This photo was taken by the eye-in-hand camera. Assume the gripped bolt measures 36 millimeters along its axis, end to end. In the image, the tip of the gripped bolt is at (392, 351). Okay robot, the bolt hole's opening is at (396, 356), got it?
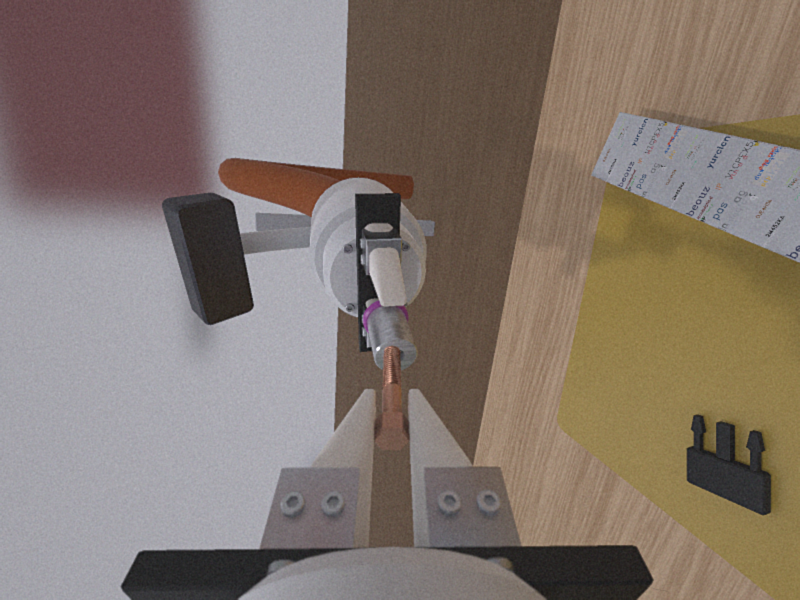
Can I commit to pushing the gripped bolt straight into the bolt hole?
Not yet. Tilt the gripped bolt's rear end 10° right, pivoting on its leading end. Move the gripped bolt 1.0 mm right and 7.2 mm to the far side. Then push it straight in.
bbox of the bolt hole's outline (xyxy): [387, 349, 404, 362]
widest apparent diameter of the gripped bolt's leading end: 16 px
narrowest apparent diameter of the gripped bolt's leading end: 12 px
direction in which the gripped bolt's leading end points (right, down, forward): [-0.02, -0.54, 0.84]
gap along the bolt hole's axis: 5.0 mm
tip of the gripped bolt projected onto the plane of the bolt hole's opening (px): (389, 342)
